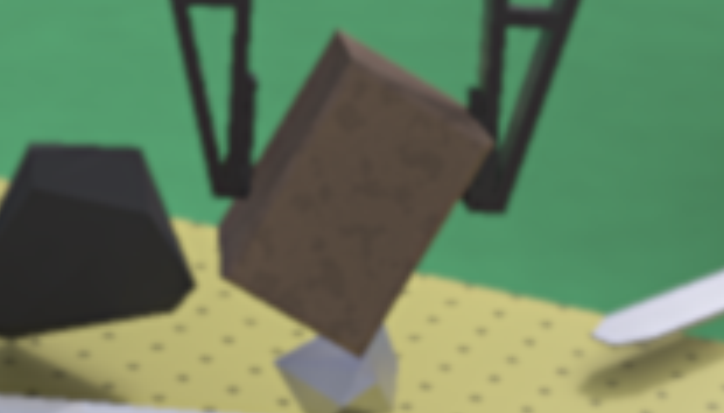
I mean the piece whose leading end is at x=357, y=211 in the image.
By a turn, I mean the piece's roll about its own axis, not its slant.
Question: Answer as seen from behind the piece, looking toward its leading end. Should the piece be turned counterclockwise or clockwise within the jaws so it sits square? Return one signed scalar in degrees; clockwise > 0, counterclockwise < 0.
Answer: 27
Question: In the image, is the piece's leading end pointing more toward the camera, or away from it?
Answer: toward
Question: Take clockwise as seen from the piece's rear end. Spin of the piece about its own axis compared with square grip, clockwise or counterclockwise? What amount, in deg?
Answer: counterclockwise, 27 deg
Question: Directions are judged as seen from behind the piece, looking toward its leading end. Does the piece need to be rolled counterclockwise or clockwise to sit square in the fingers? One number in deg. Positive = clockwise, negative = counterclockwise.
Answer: 27
